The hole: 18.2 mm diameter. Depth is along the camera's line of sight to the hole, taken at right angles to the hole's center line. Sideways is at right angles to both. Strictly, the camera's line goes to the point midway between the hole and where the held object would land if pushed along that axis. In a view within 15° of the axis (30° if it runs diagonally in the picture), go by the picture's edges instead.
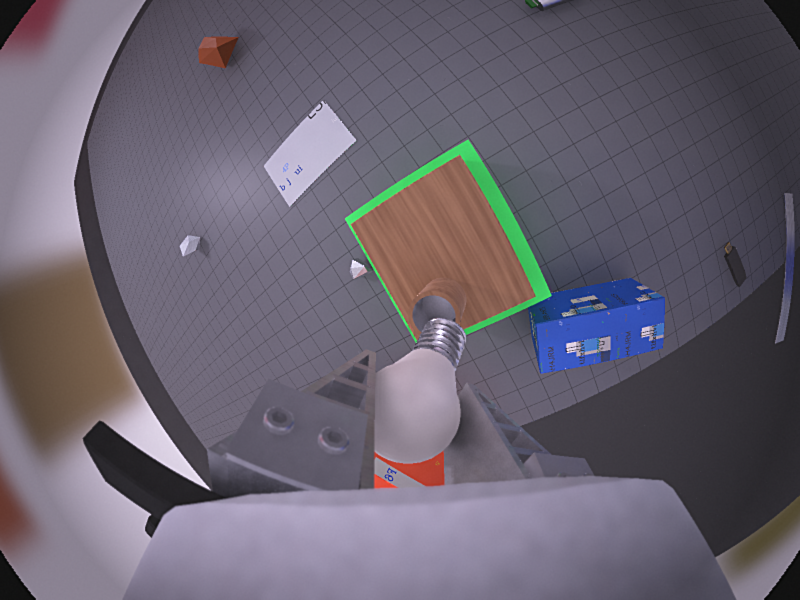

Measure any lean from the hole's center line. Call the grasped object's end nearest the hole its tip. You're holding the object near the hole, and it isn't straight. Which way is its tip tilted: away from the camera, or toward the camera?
toward

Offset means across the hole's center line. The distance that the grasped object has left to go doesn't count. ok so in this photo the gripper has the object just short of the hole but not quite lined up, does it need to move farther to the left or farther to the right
farther to the left

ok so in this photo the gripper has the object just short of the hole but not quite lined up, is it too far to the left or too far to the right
too far to the right

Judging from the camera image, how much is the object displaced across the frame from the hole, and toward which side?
7.3 mm toward the right
